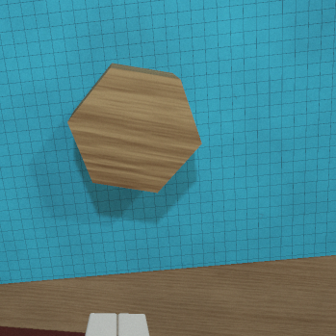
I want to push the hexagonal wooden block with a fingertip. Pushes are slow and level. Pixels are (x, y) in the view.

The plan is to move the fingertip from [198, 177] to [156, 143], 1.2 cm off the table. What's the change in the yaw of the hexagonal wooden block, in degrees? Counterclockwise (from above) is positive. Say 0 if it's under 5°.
0
